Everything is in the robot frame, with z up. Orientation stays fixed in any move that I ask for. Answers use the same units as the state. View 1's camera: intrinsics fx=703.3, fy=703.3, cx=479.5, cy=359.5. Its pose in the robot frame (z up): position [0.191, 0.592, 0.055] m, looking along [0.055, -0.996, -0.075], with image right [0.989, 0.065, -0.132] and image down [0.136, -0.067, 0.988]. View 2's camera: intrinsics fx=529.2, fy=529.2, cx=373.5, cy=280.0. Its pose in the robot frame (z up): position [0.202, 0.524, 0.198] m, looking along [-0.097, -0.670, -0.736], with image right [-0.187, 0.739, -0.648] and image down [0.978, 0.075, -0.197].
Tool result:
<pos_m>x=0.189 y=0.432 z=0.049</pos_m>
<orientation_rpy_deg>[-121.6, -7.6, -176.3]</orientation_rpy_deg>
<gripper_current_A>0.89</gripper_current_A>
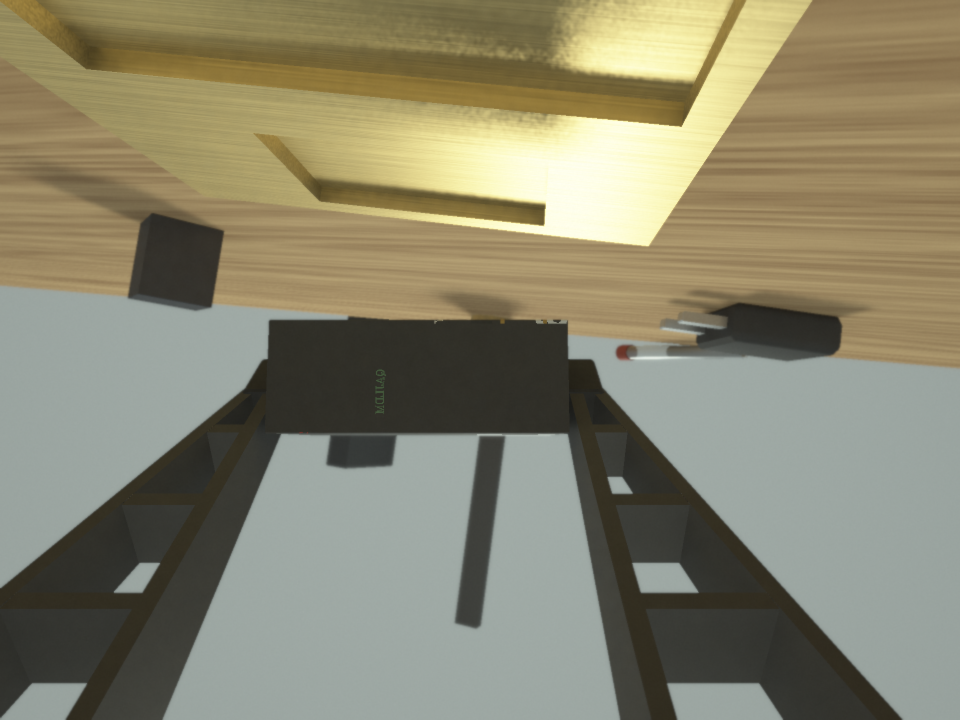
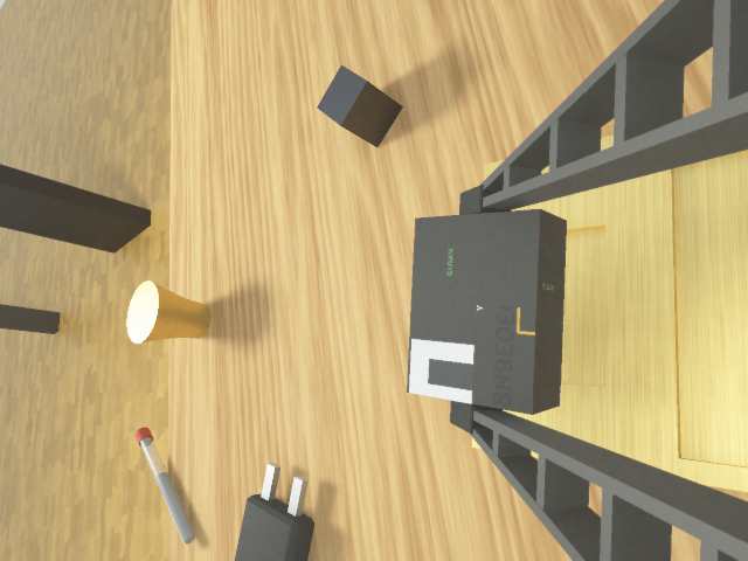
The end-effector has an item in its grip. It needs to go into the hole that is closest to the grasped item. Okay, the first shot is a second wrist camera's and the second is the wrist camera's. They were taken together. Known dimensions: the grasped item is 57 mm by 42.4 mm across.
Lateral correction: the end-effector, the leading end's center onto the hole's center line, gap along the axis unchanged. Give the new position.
x=0.182 y=0.433 z=0.049
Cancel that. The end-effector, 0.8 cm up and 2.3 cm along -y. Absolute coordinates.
x=0.189 y=0.409 z=0.057
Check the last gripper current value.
0.89 A
